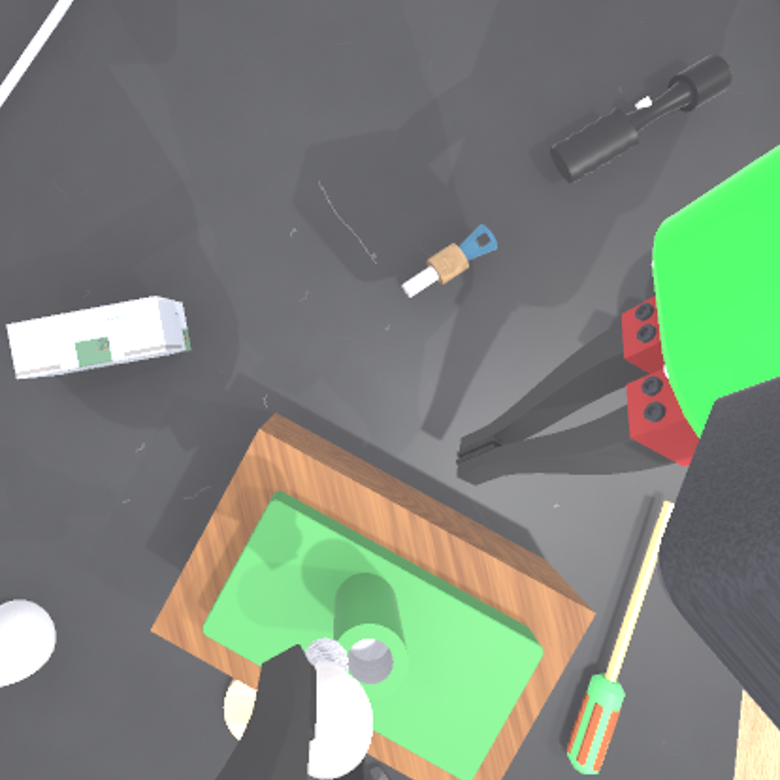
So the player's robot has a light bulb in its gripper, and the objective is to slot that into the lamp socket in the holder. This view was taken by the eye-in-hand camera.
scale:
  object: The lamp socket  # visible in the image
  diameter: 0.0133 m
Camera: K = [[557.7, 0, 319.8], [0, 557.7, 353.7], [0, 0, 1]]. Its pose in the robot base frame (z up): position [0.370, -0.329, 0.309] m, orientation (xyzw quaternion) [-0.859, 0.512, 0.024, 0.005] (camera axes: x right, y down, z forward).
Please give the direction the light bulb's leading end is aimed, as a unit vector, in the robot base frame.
[-0.04, 0.03, -1.00]
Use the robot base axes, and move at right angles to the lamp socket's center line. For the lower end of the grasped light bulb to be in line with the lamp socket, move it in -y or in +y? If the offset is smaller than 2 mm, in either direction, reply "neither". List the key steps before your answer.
Move right ≈ 12.5 mm, along [0.48, -0.88, 0.00]
Move away from the camera ≈ 7.0 mm, along [-0.88, -0.48, 0.00]
y: 12.5 × -0.88 + 7.0 × -0.48 = -14.4 mm
Answer: -y
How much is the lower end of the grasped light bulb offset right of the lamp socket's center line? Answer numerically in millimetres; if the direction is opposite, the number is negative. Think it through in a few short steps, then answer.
Leading end at [325, 658], lamp socket at [370, 661]
Gap along the axis ≈ 11.4 mm
Pushed straight in, it lands at [326, 636]
Its miss has a component of 43.4 px left
Scale that way ≈ 3.46 px/mm
Offset = 43.4 / 3.46 = 12.5 mm
Answer: -12.5
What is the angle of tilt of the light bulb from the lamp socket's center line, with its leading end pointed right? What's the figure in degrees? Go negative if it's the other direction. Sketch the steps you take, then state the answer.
Leading end at [325, 658]
30 mm back along its center line: [326, 735]
If it were straight, that would be at [320, 736]
The difference has a component of 6.4 px right
At about 4.64 px/mm, that's 6.4 / 4.64 = 1.4 mm
Its back end leans asin(1.4 / 30) = 3° that way, so its leading end points left
Answer: -3
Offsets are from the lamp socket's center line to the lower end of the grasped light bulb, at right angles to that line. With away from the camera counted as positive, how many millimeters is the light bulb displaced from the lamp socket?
-7.0 mm
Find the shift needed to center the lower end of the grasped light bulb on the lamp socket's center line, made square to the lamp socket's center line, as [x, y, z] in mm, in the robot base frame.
[-0.1, -14.3, 0.0]
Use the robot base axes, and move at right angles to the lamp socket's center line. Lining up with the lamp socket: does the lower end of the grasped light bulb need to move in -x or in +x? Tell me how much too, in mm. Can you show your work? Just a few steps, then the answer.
Move right ≈ 12.5 mm, along [0.48, -0.88, 0.00]
Move away from the camera ≈ 7.0 mm, along [-0.88, -0.48, 0.00]
x: 12.5 × 0.48 + 7.0 × -0.88 = -0.2 mm
Answer: 0.2 mm -x
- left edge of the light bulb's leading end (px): [303, 659]
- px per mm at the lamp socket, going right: 3.5
